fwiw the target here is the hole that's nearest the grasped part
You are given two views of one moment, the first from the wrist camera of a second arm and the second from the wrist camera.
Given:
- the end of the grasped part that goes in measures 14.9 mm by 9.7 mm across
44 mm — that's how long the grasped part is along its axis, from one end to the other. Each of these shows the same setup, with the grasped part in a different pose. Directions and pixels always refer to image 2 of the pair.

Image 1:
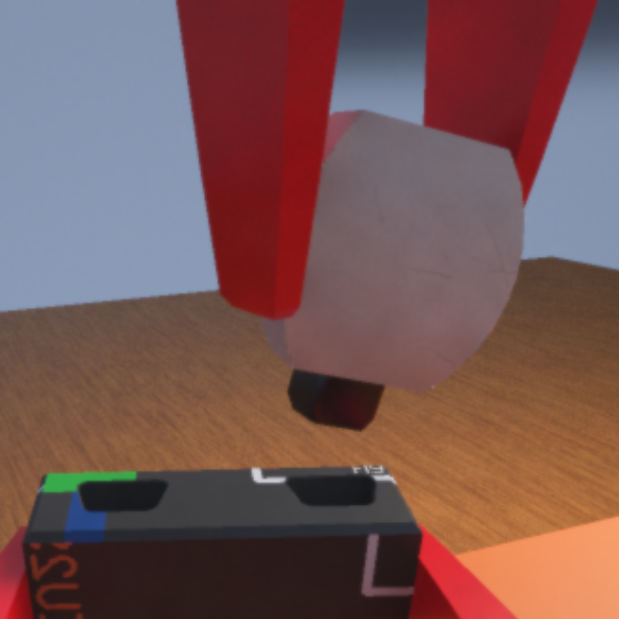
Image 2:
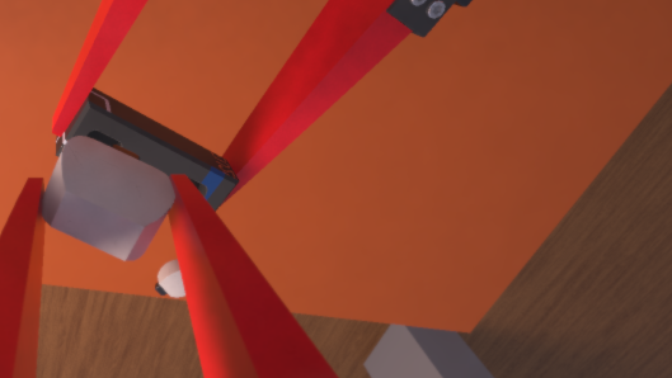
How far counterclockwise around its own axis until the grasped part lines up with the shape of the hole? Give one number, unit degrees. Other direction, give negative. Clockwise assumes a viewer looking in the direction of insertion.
-8
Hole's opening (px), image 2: [100, 148]
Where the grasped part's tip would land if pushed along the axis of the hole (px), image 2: [117, 138]

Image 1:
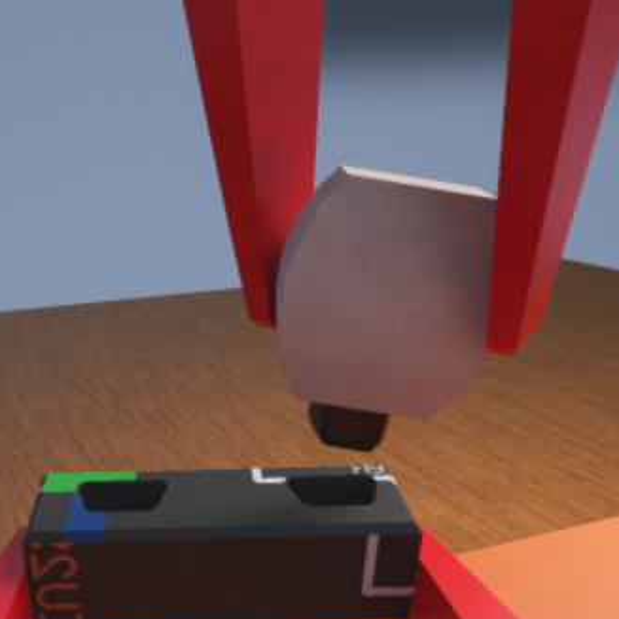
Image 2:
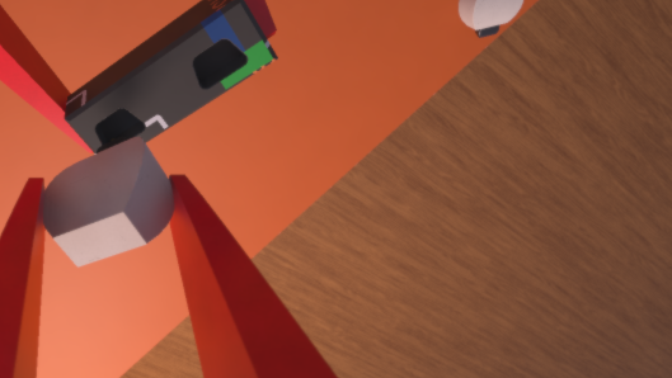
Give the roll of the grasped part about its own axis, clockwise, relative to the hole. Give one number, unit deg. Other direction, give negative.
6
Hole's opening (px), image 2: [117, 128]
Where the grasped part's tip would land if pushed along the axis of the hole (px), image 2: [117, 136]
